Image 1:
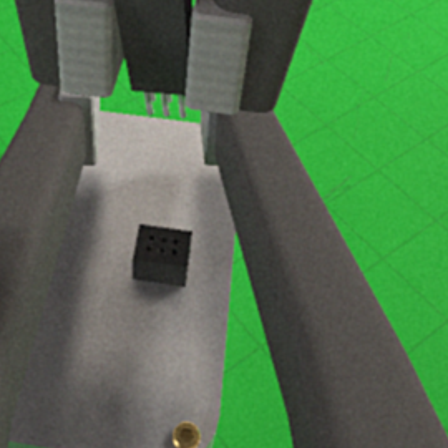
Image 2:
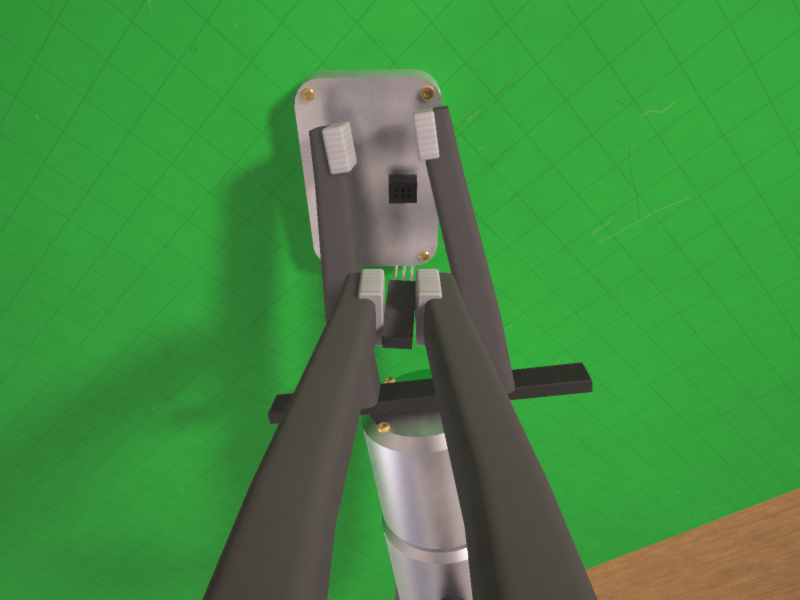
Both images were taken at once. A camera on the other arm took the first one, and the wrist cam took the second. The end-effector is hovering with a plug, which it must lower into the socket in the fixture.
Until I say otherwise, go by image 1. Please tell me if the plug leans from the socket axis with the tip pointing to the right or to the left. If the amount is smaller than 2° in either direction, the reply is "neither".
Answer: Right
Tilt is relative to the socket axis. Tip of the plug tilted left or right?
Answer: Right
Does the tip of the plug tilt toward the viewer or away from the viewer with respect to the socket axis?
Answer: Away
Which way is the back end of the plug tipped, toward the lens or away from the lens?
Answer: Toward the lens
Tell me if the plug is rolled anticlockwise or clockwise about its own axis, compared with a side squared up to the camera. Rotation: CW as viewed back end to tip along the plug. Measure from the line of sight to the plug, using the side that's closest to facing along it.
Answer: Clockwise
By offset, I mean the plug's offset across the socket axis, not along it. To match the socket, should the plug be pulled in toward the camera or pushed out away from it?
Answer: Pushed out
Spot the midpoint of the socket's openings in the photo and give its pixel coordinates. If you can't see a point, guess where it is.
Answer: (162, 244)
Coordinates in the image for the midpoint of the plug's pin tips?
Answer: (167, 107)
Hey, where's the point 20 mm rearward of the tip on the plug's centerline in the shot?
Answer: (157, 23)
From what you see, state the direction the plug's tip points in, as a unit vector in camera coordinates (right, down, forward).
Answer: [0.09, 0.56, 0.83]
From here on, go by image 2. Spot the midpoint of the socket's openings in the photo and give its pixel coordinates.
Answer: (402, 193)
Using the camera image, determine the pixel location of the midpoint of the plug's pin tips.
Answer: (404, 269)
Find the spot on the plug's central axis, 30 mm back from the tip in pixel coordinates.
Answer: (397, 342)
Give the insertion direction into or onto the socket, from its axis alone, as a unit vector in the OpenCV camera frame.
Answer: [0.00, -0.61, 0.79]
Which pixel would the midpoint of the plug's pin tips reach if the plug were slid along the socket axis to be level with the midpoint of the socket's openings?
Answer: (403, 203)
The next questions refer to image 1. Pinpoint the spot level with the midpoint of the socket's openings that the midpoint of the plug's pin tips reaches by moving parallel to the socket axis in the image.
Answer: (160, 264)
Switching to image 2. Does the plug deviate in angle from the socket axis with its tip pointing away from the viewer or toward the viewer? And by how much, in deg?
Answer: Toward, 10°
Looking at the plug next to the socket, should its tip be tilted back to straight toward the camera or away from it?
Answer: Its tip should be tilted back away from the camera.
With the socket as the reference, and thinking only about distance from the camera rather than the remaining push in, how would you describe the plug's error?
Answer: Further from the camera than the target
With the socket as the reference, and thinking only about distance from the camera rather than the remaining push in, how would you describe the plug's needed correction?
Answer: Closer to the camera
